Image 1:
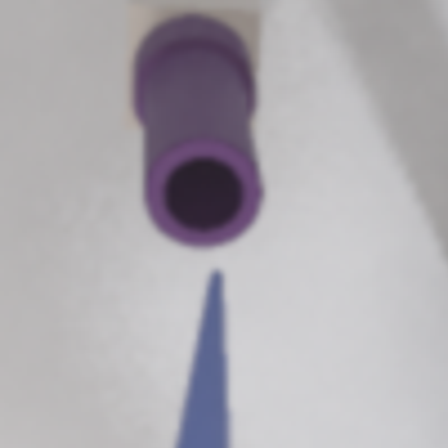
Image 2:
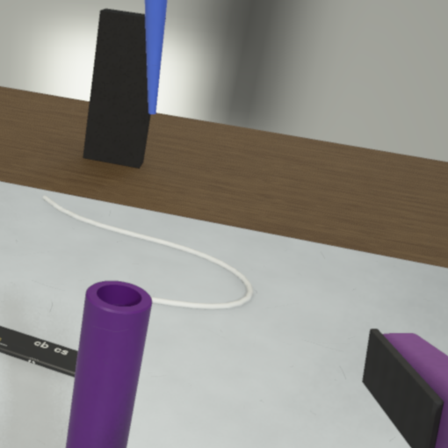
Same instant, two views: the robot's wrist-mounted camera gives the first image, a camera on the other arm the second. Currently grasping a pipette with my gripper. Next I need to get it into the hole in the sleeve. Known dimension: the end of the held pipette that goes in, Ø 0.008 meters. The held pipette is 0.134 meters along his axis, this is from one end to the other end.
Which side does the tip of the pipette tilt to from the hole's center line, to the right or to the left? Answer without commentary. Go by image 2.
right
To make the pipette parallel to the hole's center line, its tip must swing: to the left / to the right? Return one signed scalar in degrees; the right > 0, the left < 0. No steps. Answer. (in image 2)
-7
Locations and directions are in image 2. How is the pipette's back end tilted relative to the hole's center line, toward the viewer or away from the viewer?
toward
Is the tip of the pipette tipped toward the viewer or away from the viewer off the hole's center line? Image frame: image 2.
away
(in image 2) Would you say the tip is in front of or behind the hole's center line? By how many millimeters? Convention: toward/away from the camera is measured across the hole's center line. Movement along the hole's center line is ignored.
behind, 3.1 mm
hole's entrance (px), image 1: [203, 194]
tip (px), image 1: [216, 275]
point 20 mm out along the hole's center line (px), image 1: [207, 241]
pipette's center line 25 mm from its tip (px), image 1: [206, 407]
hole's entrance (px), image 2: [119, 295]
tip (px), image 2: [152, 112]
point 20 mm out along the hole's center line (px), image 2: [131, 214]
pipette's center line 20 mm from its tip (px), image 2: [155, 15]
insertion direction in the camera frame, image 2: [-0.11, 0.90, 0.42]
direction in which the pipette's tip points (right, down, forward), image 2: [0.03, 0.81, 0.58]
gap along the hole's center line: 42.1 mm
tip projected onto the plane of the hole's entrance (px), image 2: [124, 290]
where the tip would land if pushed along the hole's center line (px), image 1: [206, 171]
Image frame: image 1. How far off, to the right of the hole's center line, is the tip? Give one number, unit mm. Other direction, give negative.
0.7
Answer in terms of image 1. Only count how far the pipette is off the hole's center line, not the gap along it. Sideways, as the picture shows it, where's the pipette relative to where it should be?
Too far right
